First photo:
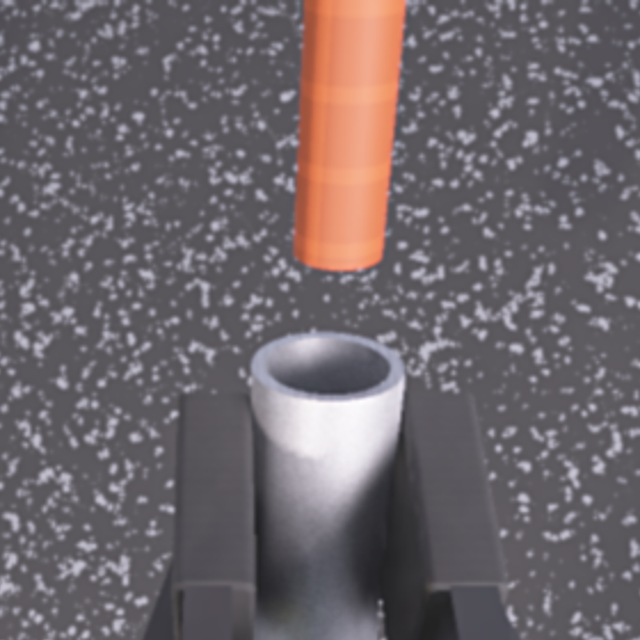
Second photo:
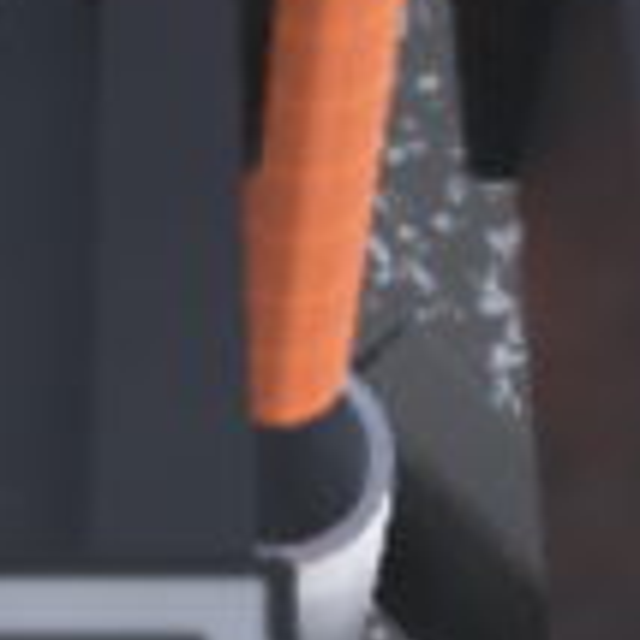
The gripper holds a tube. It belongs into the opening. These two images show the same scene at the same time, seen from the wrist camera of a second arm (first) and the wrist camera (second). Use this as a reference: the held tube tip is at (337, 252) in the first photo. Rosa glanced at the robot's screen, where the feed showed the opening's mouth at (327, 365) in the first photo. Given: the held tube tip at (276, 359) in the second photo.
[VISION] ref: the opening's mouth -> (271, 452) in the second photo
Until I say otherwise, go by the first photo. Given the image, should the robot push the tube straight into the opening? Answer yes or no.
Yes. It's lined up and straight, so guide it straight in.
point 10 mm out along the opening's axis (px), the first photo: (333, 273)
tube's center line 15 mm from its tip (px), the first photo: (348, 90)
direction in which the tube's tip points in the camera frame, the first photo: [0.01, 0.81, 0.58]
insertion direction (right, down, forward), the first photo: [0.01, 0.81, 0.58]
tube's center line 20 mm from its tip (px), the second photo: (294, 196)
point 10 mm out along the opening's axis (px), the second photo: (279, 382)
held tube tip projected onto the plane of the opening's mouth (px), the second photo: (267, 443)
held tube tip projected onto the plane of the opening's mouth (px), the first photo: (330, 363)
